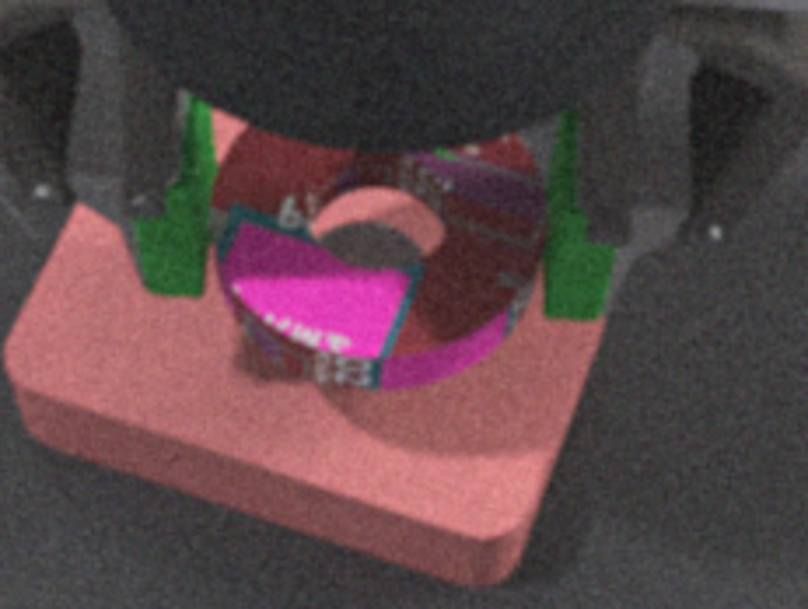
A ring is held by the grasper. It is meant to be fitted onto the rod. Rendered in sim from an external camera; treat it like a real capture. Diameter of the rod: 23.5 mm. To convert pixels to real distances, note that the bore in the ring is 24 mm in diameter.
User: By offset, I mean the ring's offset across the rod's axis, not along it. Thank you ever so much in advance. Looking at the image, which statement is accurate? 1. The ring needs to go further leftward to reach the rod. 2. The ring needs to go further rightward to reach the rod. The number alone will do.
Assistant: 1
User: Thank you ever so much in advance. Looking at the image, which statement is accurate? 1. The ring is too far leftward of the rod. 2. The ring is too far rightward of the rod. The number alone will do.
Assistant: 2
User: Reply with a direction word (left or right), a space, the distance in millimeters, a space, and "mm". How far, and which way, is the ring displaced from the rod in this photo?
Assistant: right 2.3 mm
